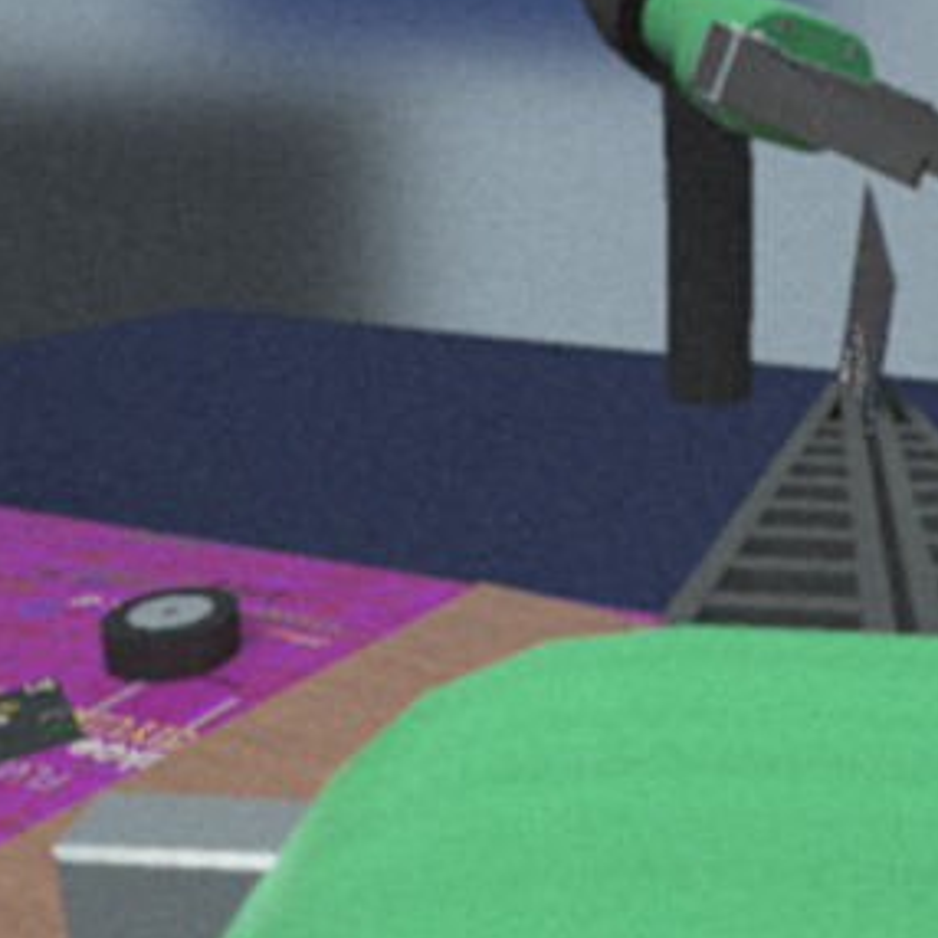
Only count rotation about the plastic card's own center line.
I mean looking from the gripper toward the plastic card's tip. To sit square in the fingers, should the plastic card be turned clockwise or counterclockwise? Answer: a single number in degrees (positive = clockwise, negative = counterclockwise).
-5

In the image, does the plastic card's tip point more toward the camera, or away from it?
away

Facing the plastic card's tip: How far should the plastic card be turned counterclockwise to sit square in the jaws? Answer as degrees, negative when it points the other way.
-5
